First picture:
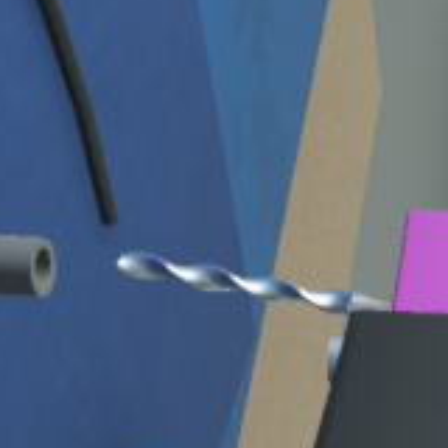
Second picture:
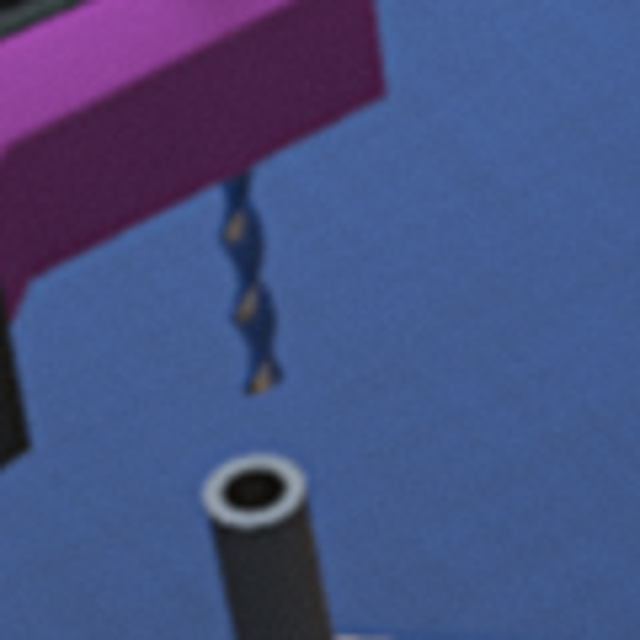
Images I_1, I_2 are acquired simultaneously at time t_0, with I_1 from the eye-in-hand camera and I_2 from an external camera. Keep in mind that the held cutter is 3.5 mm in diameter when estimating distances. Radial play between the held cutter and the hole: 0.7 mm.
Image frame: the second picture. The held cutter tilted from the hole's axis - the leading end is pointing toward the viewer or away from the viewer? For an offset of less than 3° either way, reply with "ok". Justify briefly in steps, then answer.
Leading end at (262, 383)
20 mm back along its center line: (235, 203)
If it were straight, that would be at (222, 180)
The difference has a component of 23.7 px toward the viewer
At about 8.79 px/mm, that's 23.7 / 8.79 = 2.7 mm
Its rear end leans asin(2.7 / 20) = 8° that way, so its leading end points away from the viewer
=> Away
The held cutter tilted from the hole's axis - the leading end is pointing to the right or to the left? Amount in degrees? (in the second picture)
Left, 2°
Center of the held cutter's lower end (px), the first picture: (122, 261)
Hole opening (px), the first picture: (43, 267)
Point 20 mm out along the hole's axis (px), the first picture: (196, 277)
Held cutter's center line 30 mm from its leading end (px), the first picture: (349, 304)
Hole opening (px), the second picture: (254, 490)
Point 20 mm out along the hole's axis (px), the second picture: (213, 292)
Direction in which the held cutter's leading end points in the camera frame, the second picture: [-0.03, 0.63, 0.78]
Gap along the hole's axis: 9.6 mm
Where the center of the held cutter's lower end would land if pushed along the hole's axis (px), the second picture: (281, 476)
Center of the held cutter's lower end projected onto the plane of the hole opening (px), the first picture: (49, 256)
